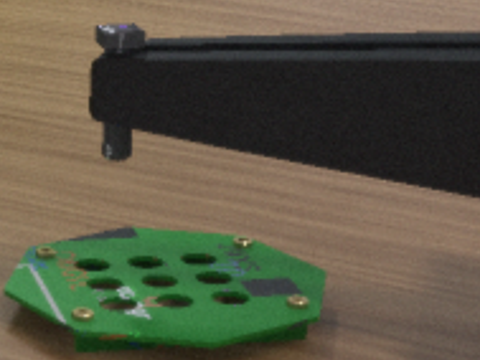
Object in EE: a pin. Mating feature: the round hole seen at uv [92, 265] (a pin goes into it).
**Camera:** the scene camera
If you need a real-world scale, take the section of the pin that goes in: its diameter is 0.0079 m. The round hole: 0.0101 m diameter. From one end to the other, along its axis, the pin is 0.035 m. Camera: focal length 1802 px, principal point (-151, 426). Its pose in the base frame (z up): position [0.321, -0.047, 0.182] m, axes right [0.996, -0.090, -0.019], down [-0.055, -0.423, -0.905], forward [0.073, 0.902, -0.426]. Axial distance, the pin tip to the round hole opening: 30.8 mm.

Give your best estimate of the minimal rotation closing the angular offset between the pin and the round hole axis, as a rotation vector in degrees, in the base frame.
[3, 0, 0]

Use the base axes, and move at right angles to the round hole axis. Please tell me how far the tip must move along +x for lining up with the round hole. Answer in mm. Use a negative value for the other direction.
-5

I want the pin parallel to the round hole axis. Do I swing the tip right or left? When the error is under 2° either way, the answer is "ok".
ok

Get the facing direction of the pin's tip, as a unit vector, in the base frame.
[0.01, -0.05, -1.00]

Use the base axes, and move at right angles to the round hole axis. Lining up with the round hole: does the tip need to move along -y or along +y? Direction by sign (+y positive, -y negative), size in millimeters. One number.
+2

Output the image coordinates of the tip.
(116, 159)

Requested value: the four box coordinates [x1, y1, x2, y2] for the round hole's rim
[74, 258, 110, 271]

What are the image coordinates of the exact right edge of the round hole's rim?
(110, 265)

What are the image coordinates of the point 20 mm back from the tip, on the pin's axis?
(118, 85)

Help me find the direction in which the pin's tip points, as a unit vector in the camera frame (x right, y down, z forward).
[0.03, 0.92, 0.38]

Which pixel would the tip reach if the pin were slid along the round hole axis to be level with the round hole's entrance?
(111, 266)

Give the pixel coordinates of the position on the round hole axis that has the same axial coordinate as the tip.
(96, 157)
